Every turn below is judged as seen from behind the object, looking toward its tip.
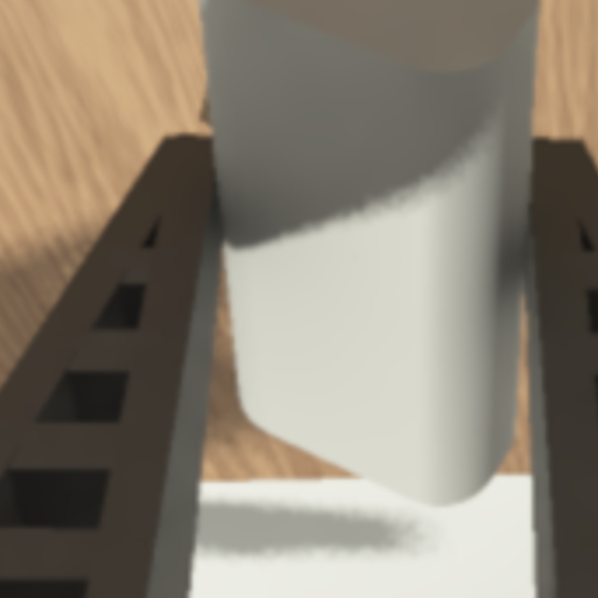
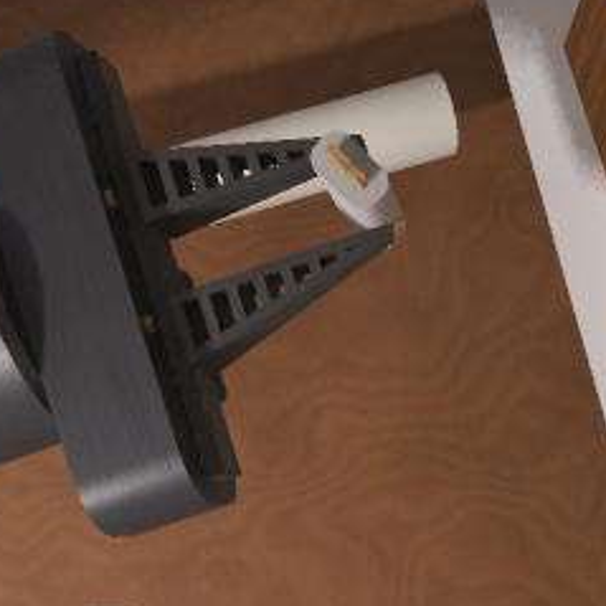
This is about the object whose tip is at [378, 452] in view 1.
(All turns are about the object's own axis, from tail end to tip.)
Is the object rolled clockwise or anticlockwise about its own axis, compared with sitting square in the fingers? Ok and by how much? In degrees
29° clockwise
